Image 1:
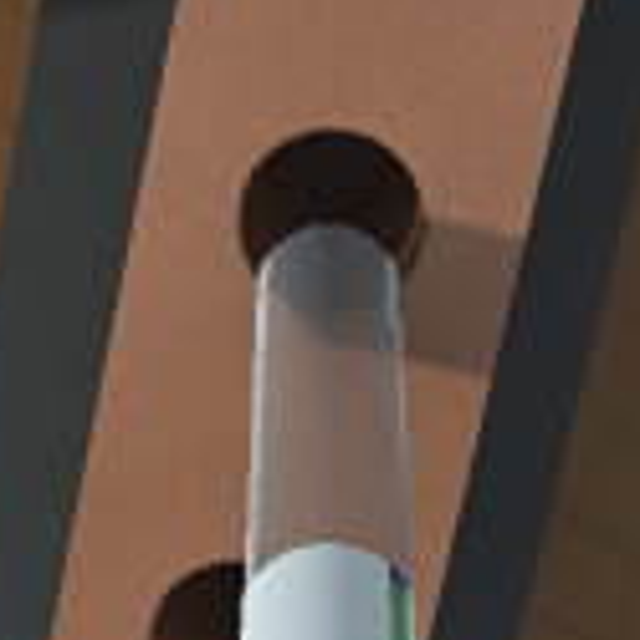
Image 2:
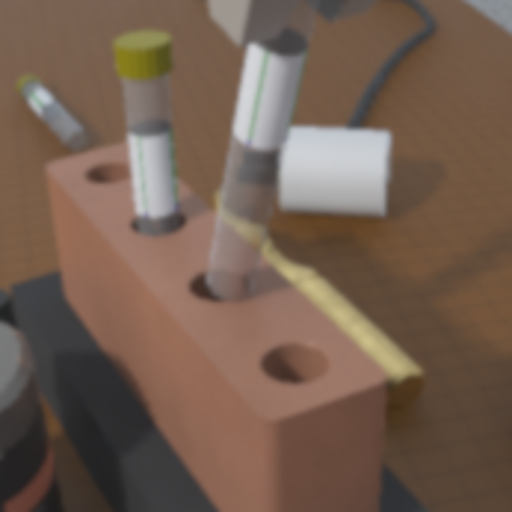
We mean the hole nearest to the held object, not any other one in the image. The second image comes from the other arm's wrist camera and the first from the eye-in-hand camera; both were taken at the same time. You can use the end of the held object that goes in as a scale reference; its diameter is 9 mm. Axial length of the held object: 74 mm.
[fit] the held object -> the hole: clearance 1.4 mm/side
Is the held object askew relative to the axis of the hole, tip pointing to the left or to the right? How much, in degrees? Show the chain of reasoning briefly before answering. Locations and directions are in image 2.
Tip at [229, 285]
50 mm back along its center line: [274, 66]
If it were straight, that would be at [216, 34]
The difference has a component of 54.5 px to the right
At about 6.2 px/mm, that's 54.5 / 6.2 = 8.8 mm
Its rear end leans asin(8.8 / 50) = 10° that way, so its tip points to the left
So: Left, 10°

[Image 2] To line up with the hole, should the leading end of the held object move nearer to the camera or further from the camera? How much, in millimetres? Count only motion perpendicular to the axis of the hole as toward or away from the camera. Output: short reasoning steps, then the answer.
Tip at [229, 285], hole at [219, 284]
Gap along the axis ≈ 1.3 mm
Pushed straight in, it lands at [230, 291]
Its miss has a component of 8.3 px nearer to the camera
Scale that way ≈ 2.76 px/mm
Offset = 8.3 / 2.76 = 3.0 mm
So: Further, 3.0 mm

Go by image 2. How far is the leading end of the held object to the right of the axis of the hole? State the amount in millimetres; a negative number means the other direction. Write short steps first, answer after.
Tip at [229, 285], hole at [219, 284]
Gap along the axis ≈ 1.3 mm
Pushed straight in, it lands at [230, 291]
Its miss has a component of 10.1 px to the right
Scale that way ≈ 5.23 px/mm
Offset = 10.1 / 5.23 = 1.9 mm
So: 1.9

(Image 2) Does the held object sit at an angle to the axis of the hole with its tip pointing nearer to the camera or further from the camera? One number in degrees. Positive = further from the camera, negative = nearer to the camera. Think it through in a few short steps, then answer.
If it were straight, the held object would be seen about 58° from end-on
It's seen about 45° from end-on
Its rear end leans 58 - 45 = 13° nearer to the camera, so its tip points further from the camera
So: 13
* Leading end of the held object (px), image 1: [328, 280]
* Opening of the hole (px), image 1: [332, 222]
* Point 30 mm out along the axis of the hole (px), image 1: [332, 326]
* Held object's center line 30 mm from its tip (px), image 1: [328, 544]
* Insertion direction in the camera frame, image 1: [0.00, -0.30, 0.95]
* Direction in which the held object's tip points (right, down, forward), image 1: [0.00, -0.57, 0.82]
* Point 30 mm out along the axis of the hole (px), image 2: [211, 142]
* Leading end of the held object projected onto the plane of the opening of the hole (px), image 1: [328, 276]
